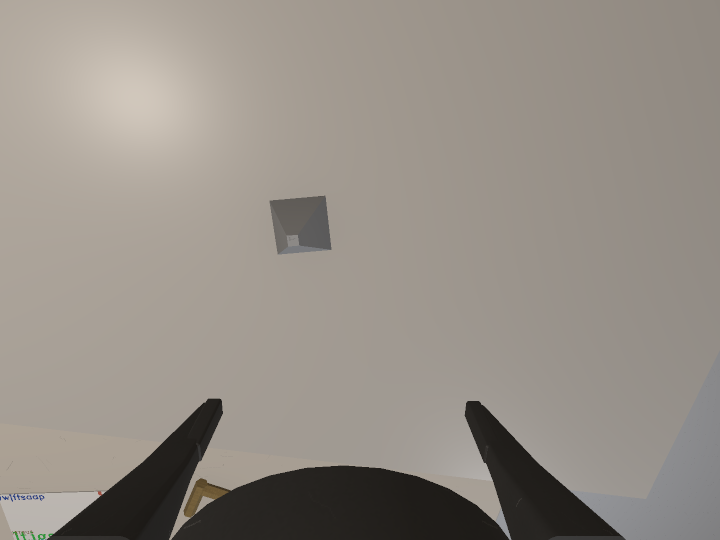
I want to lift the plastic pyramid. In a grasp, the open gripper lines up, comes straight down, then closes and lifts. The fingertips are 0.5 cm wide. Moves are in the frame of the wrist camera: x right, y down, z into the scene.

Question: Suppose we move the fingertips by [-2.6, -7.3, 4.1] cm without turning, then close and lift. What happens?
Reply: It's held firmly, and lifts cleanly.

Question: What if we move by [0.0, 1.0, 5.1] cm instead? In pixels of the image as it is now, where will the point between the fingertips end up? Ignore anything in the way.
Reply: [348, 393]

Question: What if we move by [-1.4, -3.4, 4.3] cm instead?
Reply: [319, 310]

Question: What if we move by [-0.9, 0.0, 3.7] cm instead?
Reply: [329, 381]

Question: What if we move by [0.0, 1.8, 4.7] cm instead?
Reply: [348, 410]
